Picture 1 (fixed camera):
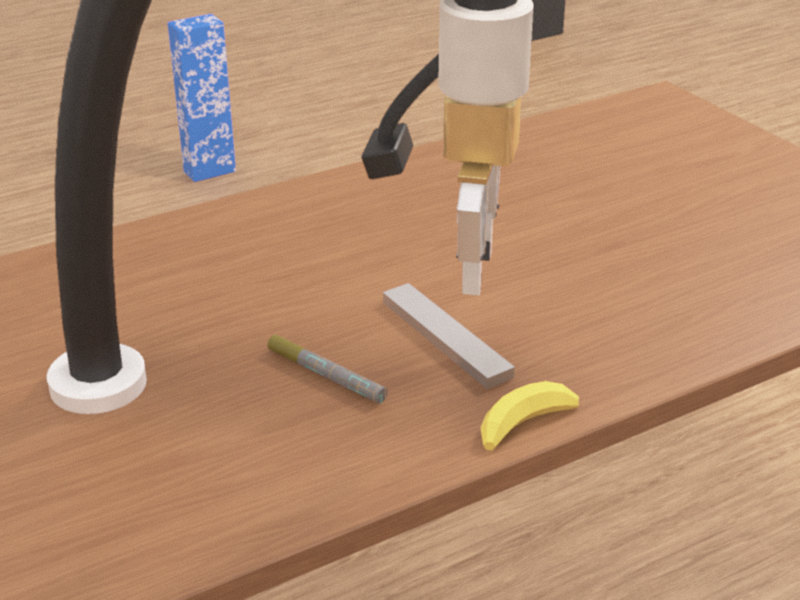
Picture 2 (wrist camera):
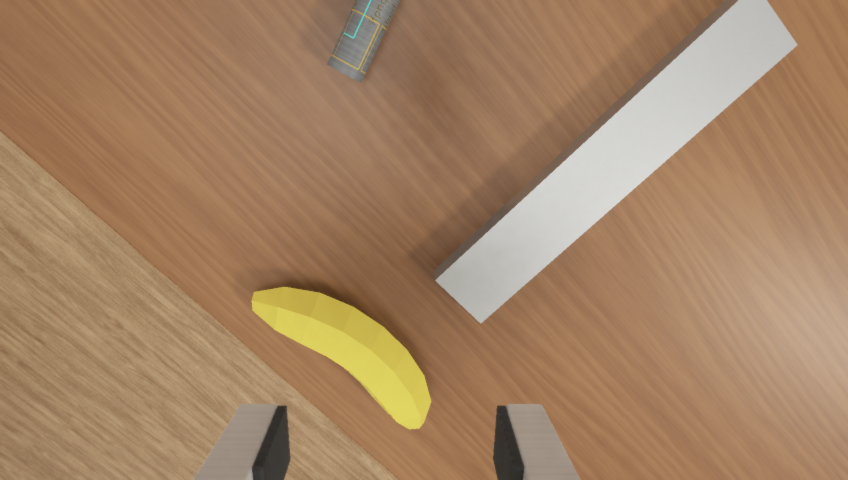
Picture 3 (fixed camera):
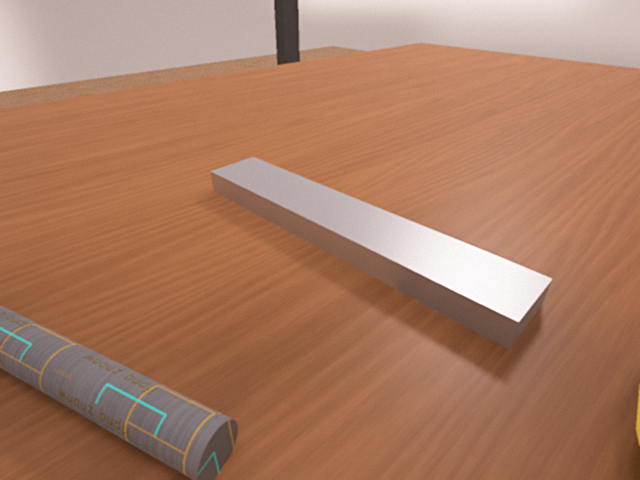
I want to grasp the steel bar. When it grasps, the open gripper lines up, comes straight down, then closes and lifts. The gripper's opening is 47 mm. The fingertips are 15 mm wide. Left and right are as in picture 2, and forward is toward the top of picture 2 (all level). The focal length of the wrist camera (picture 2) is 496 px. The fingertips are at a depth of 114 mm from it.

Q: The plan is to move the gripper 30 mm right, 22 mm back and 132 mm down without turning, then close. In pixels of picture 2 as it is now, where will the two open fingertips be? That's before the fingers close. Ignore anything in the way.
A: (414, 292) and (508, 293)

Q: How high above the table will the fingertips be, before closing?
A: 3 mm

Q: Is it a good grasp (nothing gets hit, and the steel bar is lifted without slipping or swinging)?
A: No.
